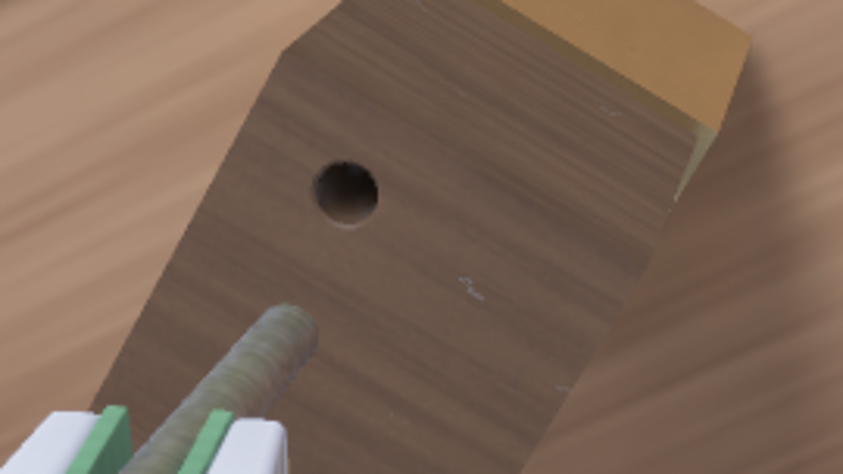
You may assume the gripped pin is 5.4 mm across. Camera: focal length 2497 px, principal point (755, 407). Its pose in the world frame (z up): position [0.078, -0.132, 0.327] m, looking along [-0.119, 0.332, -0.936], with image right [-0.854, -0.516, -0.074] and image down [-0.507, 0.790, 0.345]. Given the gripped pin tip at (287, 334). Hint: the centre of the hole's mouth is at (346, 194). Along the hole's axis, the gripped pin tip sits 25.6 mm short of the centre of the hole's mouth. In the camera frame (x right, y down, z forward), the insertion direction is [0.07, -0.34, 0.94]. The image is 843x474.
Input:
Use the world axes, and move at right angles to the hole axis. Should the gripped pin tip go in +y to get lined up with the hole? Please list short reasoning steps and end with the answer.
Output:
Move right ≈ -0.6 mm, along [-0.86, -0.52, 0.00]
Move down in the image ≈ -5.3 mm, along [-0.52, 0.86, 0.00]
y: -0.6 × -0.52 + -5.3 × 0.86 = -4.2 mm
=> no
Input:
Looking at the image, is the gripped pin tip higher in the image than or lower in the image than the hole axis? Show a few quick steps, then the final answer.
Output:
Leading end at (287, 334), hole at (346, 194)
Gap along the axis ≈ 25.6 mm
Pushed straight in, it lands at (355, 249)
Its miss has a component of 54.3 px down in the image
Scale that way ≈ 10.24 px/mm
Offset = 54.3 / 10.24 = 5.3 mm
=> lower
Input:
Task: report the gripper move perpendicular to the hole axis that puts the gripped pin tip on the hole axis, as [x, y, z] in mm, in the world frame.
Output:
[3.3, -4.2, 0.0]
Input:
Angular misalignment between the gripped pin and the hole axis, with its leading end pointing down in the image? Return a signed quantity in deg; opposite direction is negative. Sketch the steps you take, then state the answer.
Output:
Leading end at (287, 334)
30 mm back along its center line: (177, 462)
If it were straight, that would be at (186, 463)
The difference has a component of 0.5 px up in the image
At about 12.65 px/mm, that's 0.5 / 12.65 = 0.0 mm
Its tail end leans asin(0.0 / 30) = 0° that way
=> 0
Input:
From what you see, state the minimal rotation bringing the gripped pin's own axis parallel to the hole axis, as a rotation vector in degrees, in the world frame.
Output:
[1, -1, 0]
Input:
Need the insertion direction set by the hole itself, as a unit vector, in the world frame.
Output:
[0.00, 0.00, -1.00]
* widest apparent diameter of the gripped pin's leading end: 65 px
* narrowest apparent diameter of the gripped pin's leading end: 58 px
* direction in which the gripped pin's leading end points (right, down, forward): [0.10, -0.34, 0.93]
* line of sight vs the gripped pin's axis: 24 degrees
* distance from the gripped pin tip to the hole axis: 5.3 mm
